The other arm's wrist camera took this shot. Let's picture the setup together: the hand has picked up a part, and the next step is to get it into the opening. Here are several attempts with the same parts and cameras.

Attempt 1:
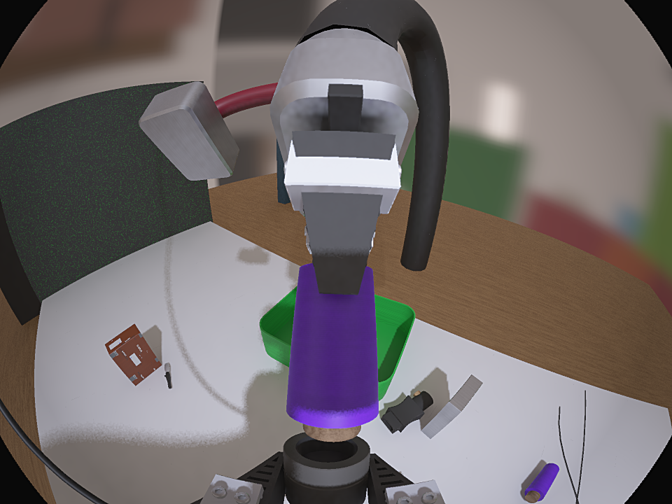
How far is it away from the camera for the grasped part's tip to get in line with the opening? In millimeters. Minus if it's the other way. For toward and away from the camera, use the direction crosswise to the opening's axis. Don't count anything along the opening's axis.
3
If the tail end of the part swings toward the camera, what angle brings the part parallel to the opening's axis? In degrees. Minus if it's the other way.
0
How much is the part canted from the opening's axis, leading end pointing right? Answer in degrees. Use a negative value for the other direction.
0
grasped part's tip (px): (331, 429)
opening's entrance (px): (326, 447)
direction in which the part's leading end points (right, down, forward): [-0.03, 0.96, -0.29]

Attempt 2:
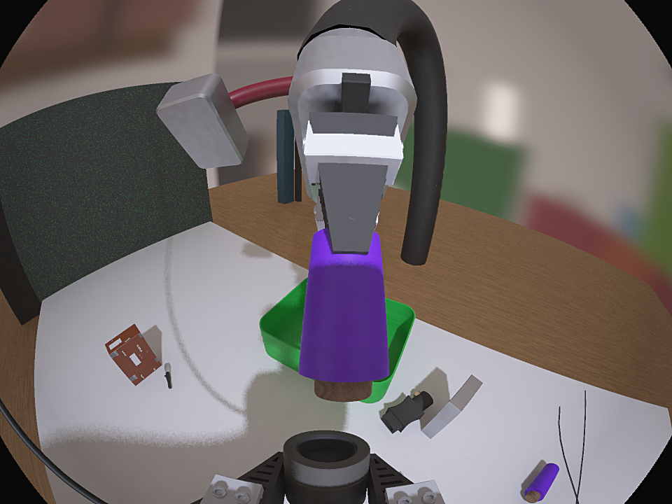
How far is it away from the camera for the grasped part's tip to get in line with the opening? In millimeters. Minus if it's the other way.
0
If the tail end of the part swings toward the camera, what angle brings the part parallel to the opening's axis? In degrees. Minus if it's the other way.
2
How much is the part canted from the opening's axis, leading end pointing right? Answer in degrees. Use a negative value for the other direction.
0
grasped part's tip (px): (343, 394)
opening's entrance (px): (326, 447)
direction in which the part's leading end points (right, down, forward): [-0.03, 0.95, -0.32]

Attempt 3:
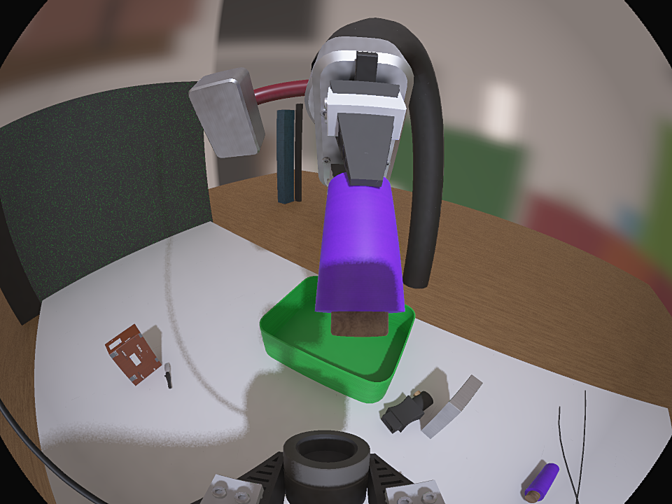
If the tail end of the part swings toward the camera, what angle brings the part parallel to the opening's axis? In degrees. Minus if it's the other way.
0
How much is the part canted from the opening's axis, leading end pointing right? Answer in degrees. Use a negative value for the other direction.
0
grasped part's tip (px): (359, 335)
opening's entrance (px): (326, 447)
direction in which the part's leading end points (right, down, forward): [-0.03, 0.96, -0.29]

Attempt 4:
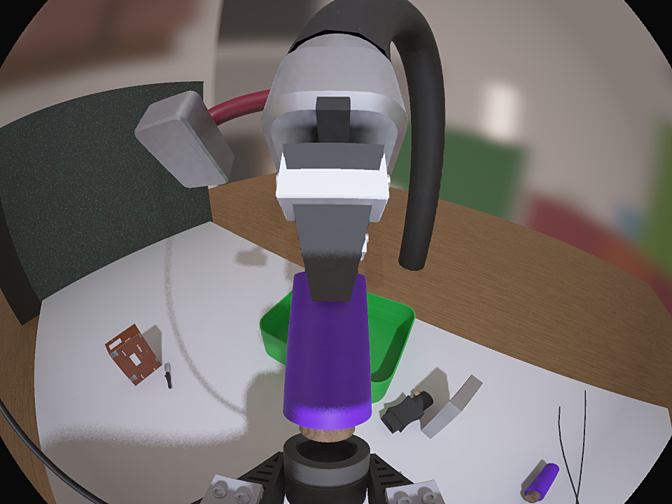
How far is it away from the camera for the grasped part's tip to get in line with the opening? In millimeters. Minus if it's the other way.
0
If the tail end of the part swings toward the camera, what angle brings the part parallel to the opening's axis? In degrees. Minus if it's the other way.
0
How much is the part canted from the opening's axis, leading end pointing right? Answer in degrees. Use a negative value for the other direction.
1
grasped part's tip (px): (327, 430)
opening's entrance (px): (326, 447)
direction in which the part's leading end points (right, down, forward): [-0.02, 0.96, -0.29]

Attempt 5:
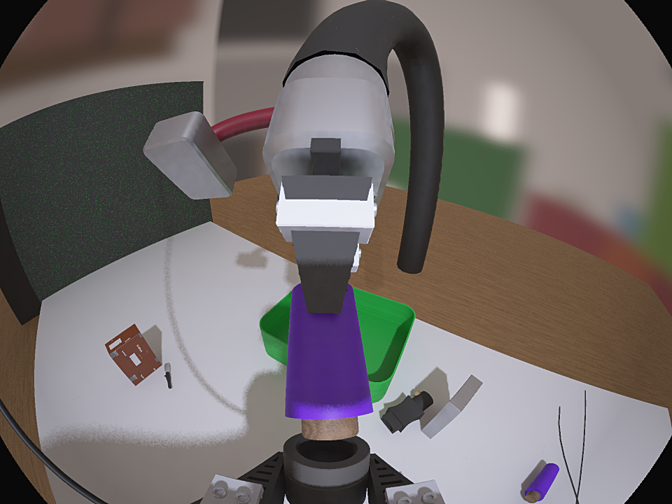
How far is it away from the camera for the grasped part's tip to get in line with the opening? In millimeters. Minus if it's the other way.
2
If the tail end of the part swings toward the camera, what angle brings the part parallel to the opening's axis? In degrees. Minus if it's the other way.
18
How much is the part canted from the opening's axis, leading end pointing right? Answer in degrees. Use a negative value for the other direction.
5
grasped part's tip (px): (330, 435)
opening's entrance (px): (326, 447)
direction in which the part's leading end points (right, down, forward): [0.06, 0.83, -0.56]

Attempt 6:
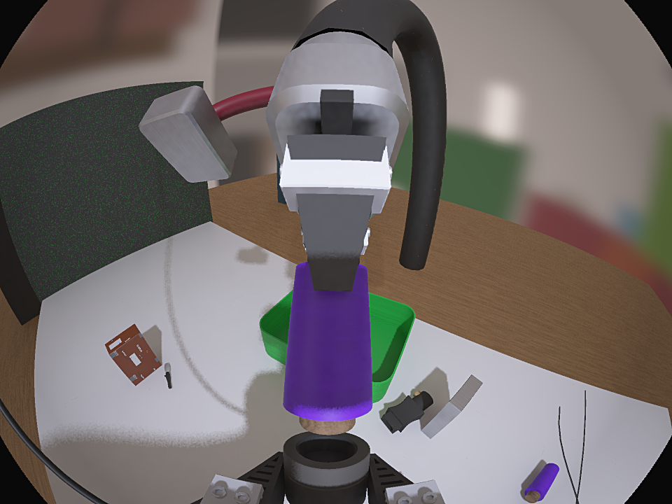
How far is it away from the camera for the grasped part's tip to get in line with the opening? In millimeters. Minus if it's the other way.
0
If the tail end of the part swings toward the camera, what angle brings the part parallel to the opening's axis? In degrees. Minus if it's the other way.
0
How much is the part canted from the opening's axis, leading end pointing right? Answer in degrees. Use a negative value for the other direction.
0
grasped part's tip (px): (327, 423)
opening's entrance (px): (326, 447)
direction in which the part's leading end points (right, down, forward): [-0.03, 0.96, -0.29]

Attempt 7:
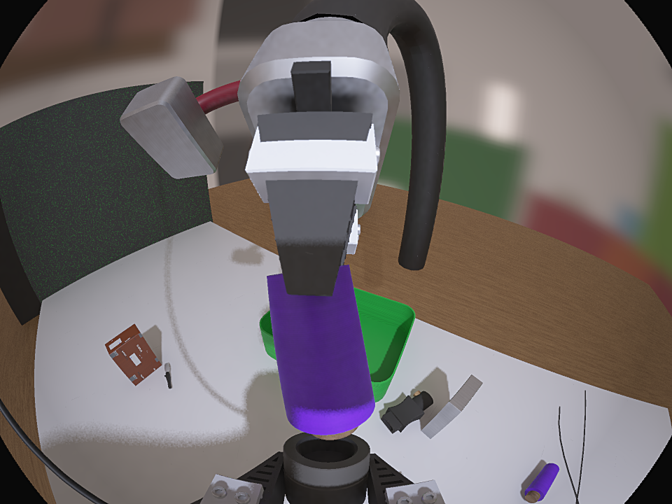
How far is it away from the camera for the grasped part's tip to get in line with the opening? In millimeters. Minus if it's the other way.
-2
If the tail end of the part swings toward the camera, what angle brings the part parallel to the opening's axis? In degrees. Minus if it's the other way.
-14
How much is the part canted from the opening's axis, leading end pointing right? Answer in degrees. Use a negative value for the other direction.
9
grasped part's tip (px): (333, 423)
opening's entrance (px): (326, 447)
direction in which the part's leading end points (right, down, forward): [0.14, 0.99, -0.04]
